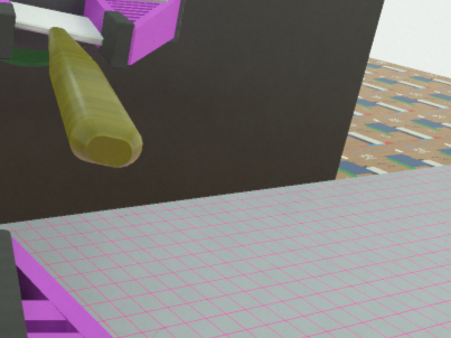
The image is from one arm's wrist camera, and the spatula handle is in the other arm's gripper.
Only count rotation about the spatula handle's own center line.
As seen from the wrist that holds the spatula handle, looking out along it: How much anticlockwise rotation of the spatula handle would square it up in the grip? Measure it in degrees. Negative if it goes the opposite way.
-7
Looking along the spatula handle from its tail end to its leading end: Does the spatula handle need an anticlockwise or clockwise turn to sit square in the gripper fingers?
Clockwise
